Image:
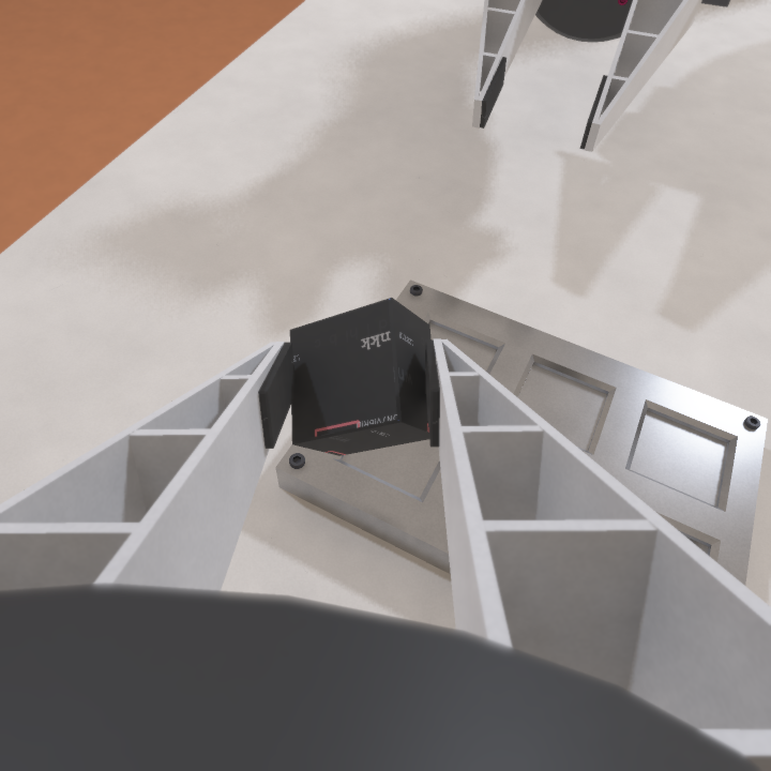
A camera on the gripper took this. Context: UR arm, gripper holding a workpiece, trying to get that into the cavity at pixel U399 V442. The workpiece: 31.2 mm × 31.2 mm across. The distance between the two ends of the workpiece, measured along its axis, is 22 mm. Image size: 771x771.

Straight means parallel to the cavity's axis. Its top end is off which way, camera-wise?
Toward the camera.
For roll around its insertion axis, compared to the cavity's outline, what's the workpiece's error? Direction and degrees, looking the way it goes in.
Counterclockwise 26°
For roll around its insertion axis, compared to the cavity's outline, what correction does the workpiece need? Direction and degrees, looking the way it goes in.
Clockwise 26°
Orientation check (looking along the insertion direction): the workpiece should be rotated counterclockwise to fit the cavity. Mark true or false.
False
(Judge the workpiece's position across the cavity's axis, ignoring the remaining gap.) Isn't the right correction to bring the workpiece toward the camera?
No
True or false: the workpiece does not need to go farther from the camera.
False
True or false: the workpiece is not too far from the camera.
True
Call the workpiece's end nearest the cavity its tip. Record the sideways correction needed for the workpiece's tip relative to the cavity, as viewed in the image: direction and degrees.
Left, 30°
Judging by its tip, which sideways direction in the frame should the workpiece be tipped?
Left
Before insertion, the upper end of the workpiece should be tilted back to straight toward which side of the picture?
Right
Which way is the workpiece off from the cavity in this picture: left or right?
left
